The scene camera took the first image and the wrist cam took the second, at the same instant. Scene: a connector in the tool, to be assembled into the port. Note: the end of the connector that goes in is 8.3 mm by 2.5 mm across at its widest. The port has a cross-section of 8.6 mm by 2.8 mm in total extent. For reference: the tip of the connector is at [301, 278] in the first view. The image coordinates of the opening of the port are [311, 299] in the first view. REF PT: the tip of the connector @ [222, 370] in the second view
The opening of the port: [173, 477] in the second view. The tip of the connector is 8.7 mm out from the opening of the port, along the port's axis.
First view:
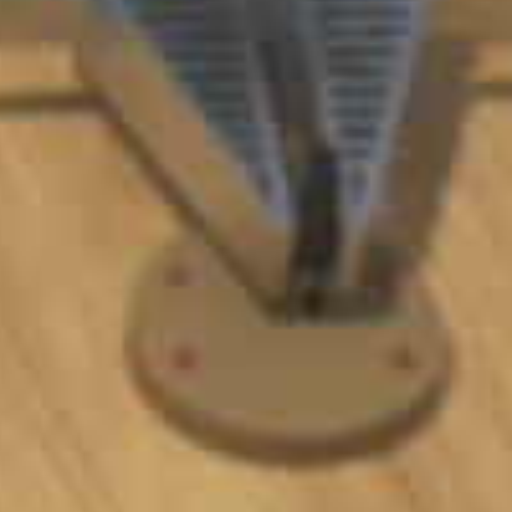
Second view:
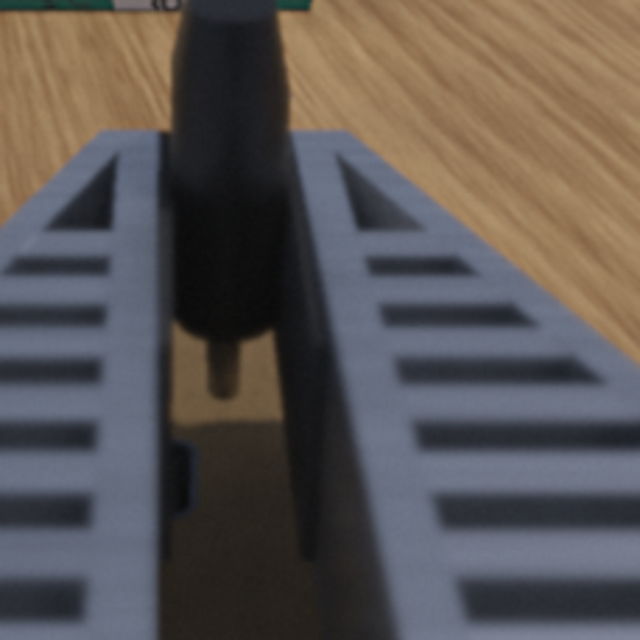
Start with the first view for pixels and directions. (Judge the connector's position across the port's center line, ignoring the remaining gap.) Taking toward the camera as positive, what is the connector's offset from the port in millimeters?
3.5 mm
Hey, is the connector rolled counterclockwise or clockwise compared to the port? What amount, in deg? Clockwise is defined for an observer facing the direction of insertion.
counterclockwise, 2.6 deg
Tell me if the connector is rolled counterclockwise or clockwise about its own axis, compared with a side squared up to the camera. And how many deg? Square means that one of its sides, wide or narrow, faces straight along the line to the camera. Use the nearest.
Hard to tell from this view: somewhere between 4.0 deg counterclockwise and 48.0 deg counterclockwise. A closer look or another angle would help.
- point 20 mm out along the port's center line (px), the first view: [326, 227]
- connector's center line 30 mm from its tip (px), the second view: [231, 14]
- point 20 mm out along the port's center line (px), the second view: [174, 265]
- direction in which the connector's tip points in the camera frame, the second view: [0.00, 0.88, 0.47]
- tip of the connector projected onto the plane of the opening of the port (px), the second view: [219, 457]
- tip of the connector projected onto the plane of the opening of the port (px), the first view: [295, 308]
